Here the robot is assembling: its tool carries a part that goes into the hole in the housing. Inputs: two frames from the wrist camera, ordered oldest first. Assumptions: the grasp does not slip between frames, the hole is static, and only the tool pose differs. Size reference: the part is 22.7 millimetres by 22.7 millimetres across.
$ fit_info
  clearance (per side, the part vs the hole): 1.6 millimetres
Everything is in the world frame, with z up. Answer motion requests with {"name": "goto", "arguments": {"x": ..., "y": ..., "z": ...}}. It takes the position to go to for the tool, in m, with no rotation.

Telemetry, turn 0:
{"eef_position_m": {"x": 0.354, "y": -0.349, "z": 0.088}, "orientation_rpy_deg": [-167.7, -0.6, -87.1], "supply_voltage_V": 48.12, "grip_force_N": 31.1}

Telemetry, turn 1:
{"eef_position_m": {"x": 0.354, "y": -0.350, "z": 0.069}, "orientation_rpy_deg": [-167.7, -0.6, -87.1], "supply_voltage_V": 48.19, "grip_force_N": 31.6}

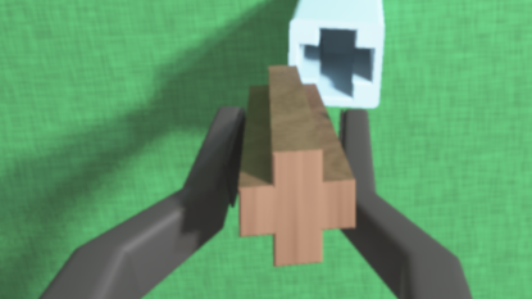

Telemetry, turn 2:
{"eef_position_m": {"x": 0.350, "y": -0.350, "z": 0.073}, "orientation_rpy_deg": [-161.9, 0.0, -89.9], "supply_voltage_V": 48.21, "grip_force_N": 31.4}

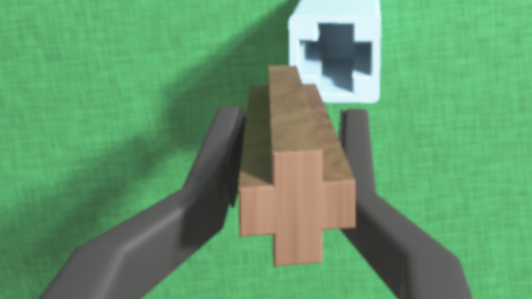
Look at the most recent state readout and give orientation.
[-161.9, 0.0, -89.9]

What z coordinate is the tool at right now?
0.073 m
